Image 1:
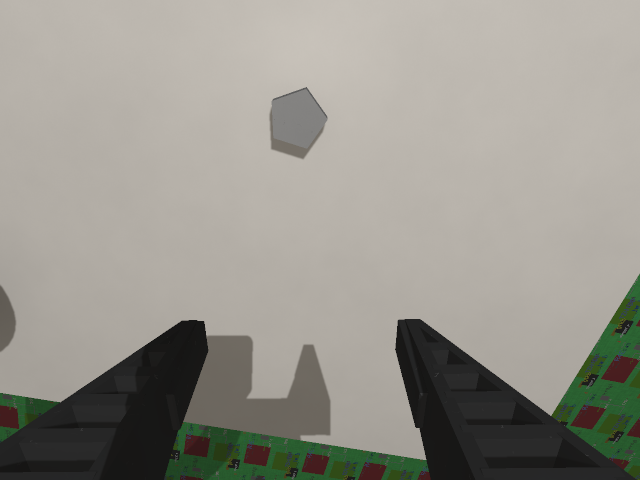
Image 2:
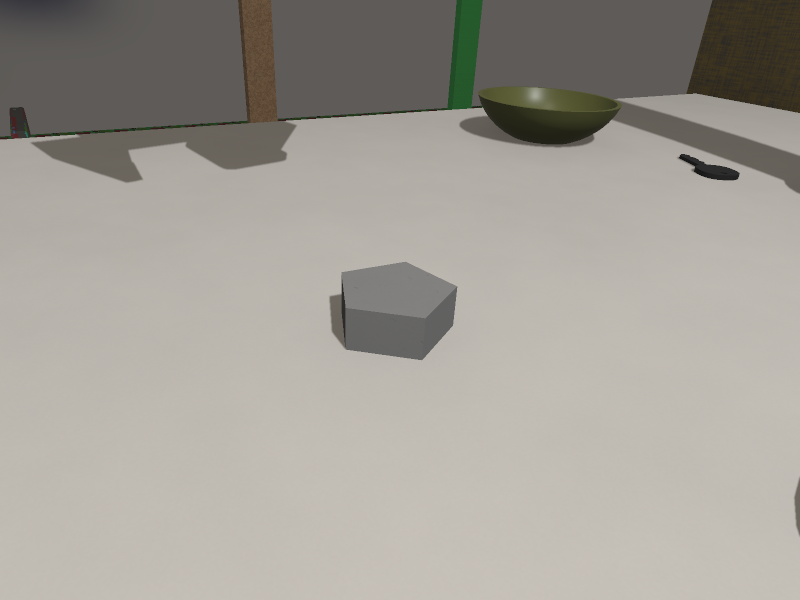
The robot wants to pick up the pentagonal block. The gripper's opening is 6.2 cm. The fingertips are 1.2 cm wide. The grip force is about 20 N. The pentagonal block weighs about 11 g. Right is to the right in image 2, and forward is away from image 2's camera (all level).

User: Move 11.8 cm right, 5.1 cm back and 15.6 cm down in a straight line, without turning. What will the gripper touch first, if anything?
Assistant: Nothing
